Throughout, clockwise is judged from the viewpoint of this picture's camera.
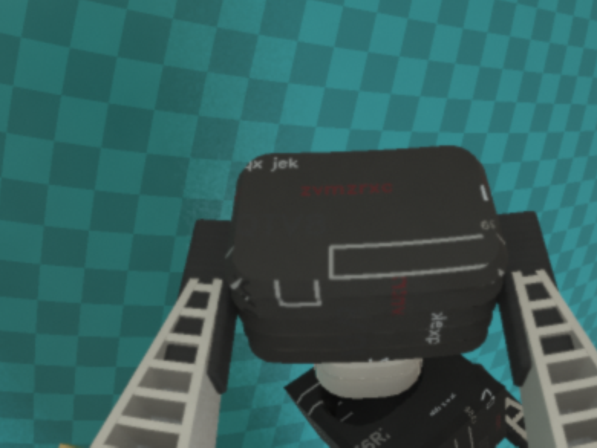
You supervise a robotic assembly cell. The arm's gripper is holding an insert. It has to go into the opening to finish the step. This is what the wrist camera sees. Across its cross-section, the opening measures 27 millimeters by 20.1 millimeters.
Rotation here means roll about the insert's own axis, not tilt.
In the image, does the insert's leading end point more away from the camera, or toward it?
away

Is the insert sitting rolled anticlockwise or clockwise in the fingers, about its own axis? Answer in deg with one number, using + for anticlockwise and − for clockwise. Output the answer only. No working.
2
